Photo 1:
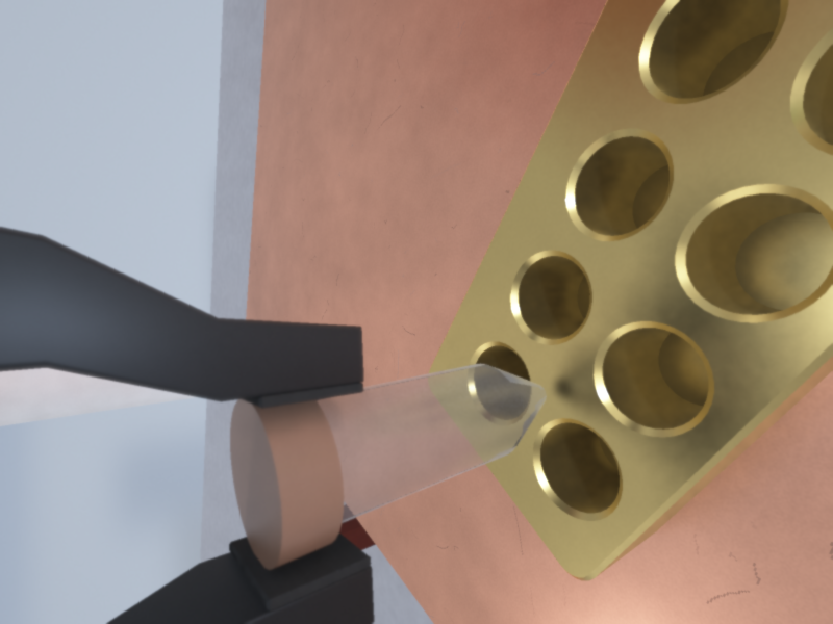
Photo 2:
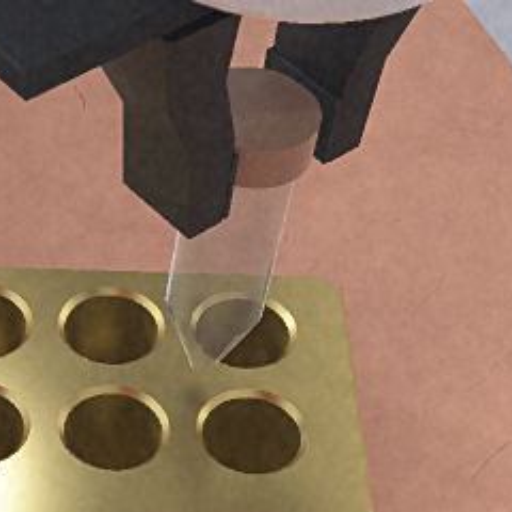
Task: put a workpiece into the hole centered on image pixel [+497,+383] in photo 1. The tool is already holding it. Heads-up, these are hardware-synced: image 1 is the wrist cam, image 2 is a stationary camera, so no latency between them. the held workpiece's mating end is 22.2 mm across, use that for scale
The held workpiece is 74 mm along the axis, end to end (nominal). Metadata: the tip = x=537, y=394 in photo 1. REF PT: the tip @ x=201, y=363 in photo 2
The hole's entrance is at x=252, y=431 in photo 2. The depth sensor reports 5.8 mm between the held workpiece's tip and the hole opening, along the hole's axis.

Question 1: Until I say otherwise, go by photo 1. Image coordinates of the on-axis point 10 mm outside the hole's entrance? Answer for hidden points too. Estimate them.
x=474, y=387

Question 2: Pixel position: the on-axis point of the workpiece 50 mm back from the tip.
x=379, y=441

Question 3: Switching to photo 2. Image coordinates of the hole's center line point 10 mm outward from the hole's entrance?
x=258, y=403

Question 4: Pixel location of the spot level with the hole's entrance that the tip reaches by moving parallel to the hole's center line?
x=198, y=379

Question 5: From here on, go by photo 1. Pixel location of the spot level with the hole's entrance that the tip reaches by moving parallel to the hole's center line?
x=550, y=391

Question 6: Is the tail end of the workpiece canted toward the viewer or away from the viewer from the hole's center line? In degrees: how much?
away, 0.8°

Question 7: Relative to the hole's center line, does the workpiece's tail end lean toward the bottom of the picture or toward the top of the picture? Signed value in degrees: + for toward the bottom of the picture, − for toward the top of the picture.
2.4

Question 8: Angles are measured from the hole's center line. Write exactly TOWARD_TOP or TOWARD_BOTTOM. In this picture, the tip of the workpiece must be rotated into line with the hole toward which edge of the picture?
TOWARD_BOTTOM

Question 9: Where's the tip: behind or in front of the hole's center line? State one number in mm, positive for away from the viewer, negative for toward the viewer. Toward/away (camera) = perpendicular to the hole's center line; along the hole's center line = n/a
-18.7

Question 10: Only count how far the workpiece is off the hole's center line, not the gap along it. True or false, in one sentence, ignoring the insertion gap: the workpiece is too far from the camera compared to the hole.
False, it is not too far from the camera.

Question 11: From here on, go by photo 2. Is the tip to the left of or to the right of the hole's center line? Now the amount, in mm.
left, 14.6 mm
